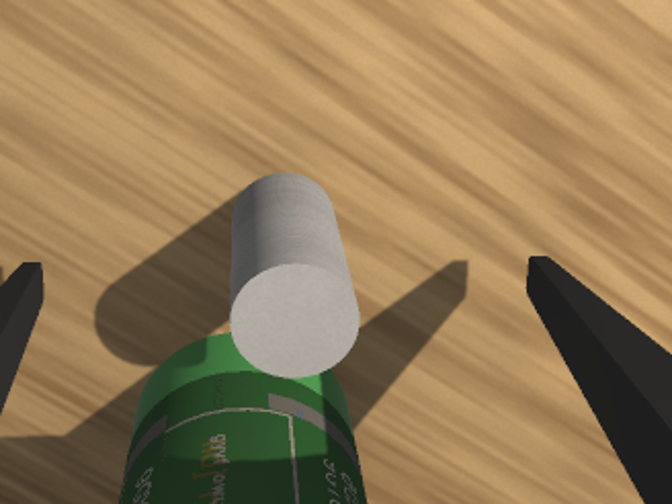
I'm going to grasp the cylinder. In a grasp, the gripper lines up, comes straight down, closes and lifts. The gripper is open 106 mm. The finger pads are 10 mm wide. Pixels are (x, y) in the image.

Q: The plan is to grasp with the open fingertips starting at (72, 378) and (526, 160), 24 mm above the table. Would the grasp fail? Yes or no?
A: No
